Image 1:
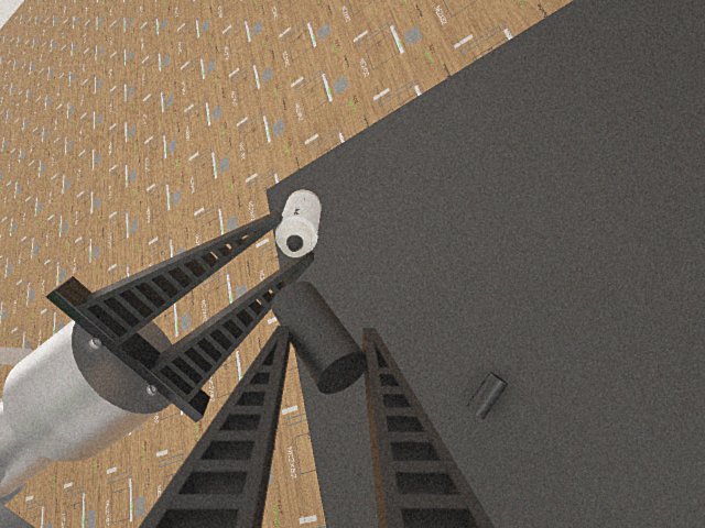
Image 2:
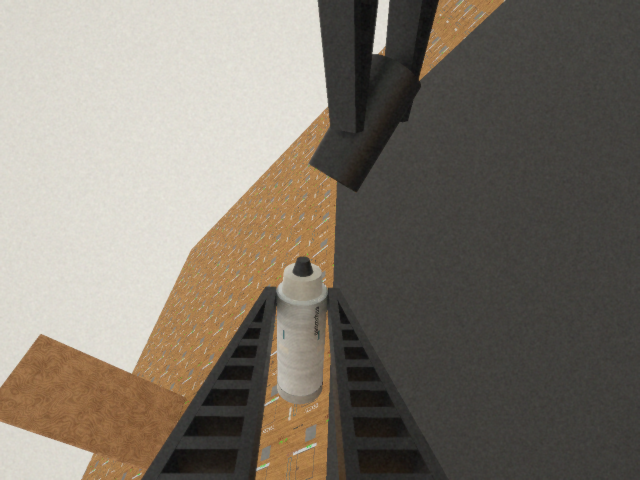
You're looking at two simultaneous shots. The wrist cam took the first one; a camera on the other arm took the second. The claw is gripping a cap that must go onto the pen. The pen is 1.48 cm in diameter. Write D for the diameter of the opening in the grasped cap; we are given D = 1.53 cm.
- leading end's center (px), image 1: [294, 300]
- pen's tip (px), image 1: [293, 247]
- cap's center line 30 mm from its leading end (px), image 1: [334, 360]
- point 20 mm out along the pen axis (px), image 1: [289, 266]
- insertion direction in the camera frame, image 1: [-0.04, -0.40, 0.92]
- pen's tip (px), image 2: [303, 259]
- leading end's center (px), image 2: [332, 178]
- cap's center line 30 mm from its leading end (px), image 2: [385, 89]
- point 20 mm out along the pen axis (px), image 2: [304, 205]
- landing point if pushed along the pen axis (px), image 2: [327, 264]
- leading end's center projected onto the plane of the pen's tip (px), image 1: [300, 265]

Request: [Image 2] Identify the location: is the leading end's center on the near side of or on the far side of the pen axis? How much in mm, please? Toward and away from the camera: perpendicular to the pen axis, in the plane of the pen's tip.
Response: near side, 2.8 mm

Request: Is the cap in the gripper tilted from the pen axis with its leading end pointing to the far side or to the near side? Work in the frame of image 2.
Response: near side
